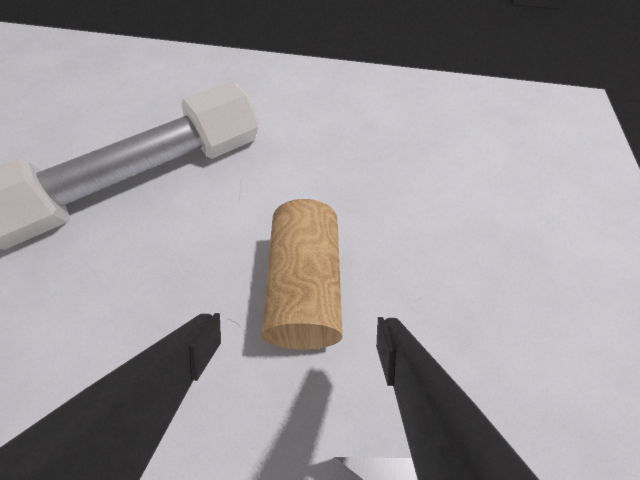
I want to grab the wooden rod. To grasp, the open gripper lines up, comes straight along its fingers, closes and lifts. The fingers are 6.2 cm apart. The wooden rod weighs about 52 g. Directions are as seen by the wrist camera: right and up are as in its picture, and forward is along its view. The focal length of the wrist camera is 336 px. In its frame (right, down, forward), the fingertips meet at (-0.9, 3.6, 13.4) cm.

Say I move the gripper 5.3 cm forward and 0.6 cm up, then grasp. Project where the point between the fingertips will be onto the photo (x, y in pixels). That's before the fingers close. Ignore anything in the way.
(304, 293)

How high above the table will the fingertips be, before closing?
1.0 cm

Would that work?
Yes
